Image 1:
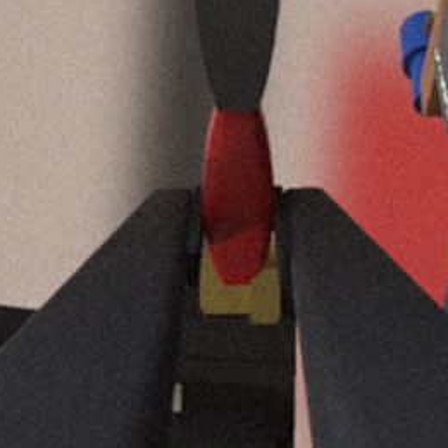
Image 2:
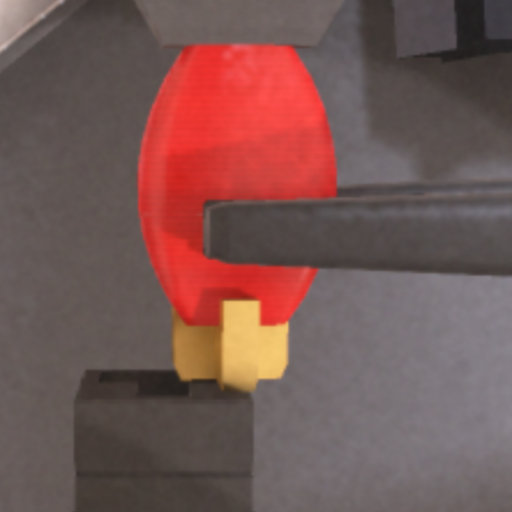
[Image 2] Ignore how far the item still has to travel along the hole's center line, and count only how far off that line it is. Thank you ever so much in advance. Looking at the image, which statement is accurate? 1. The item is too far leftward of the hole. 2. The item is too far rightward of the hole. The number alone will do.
2
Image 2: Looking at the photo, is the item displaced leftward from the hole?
No
